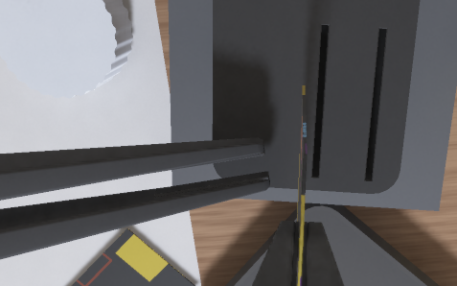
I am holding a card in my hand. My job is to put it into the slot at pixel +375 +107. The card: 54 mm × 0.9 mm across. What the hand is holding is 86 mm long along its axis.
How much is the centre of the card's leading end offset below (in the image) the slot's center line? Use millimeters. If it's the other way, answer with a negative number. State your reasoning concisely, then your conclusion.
Tip at (300, 160), slot at (375, 107)
Gap along the axis ≈ 8.5 mm
Pushed straight in, it lands at (301, 153)
Its miss has a component of 46.3 px toward the bottom of the picture
Scale that way ≈ 2.65 px/mm
Offset = 46.3 / 2.65 = 17.5 mm
Answer: 17.5

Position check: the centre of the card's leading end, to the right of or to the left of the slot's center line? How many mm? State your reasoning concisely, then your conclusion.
Tip at (300, 160), slot at (375, 107)
Gap along the axis ≈ 8.5 mm
Pushed straight in, it lands at (301, 153)
Its miss has a component of 73.2 px to the left
Scale that way ≈ 2.7 px/mm
Offset = 73.2 / 2.7 = 27.1 mm
Answer: Left, 27.1 mm
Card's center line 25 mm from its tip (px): (300, 181)
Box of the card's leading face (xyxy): [296, 89, 304, 225]
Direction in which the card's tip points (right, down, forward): [-0.01, -0.38, 0.93]
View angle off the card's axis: 17°
